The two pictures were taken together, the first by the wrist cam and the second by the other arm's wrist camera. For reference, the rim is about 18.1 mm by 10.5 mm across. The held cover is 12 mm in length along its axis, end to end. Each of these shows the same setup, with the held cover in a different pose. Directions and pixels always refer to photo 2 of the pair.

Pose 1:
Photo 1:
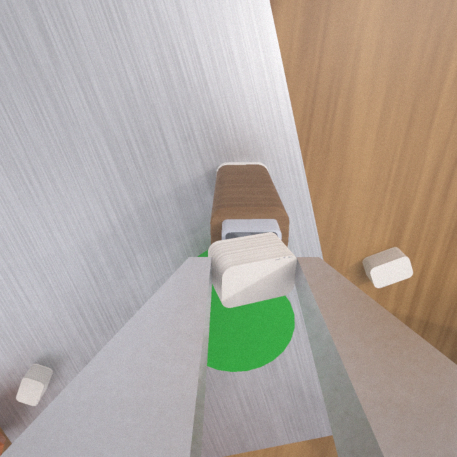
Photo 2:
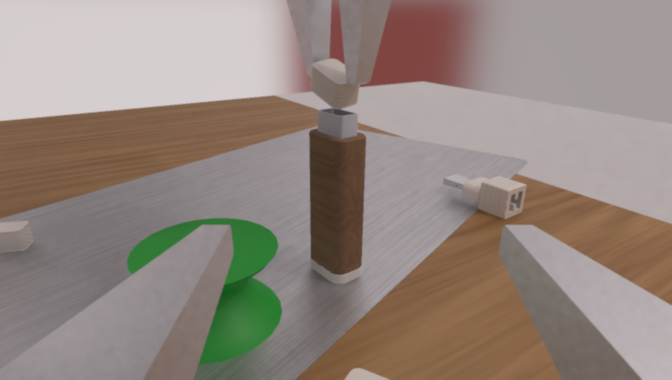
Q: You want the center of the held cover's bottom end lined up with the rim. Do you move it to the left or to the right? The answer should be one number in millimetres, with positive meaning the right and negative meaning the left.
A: 2
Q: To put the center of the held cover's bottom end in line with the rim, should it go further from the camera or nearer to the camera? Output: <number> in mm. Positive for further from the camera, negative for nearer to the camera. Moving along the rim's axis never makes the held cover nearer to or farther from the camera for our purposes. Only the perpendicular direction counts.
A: -2
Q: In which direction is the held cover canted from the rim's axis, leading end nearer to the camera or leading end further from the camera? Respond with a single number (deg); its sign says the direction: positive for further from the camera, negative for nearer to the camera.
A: 21
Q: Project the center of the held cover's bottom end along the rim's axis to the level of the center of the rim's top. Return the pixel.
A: (333, 110)

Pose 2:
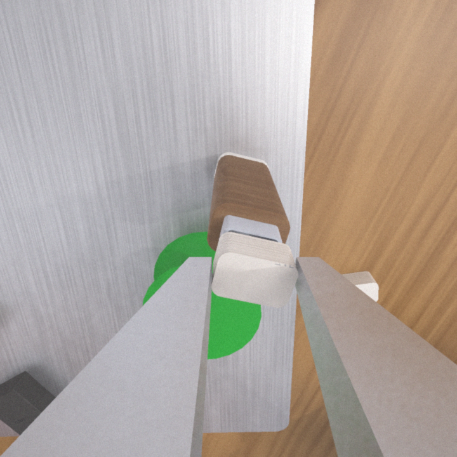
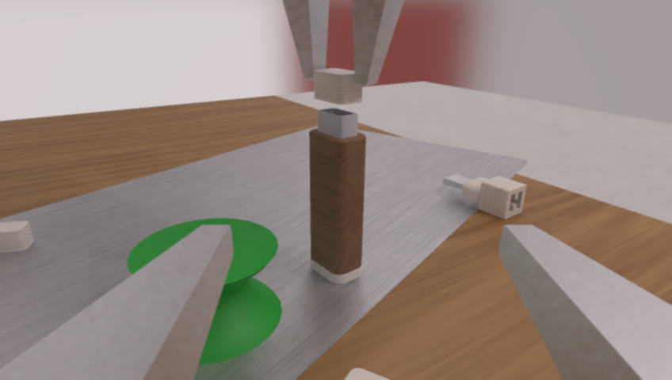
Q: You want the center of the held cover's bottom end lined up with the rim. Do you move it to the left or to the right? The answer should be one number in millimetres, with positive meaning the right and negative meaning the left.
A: 0
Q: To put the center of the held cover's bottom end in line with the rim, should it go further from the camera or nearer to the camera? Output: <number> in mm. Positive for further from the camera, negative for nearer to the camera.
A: 0
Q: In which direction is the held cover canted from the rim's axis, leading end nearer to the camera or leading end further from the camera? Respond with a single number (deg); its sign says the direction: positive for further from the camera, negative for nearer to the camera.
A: 0
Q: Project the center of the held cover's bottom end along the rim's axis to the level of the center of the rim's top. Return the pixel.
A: (337, 112)
